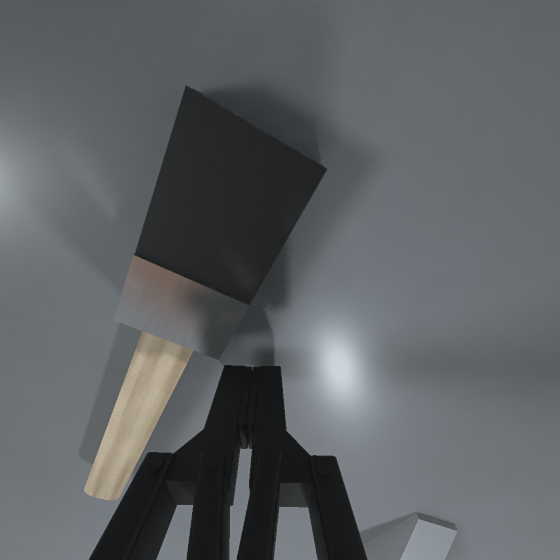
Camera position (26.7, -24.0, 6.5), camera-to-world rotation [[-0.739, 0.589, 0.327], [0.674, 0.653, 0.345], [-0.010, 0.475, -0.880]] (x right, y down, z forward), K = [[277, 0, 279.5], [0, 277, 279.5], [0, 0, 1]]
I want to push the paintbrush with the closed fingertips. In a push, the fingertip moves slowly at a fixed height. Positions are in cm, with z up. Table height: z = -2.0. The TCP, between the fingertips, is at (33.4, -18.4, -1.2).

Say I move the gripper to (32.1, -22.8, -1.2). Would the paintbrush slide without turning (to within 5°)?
No.
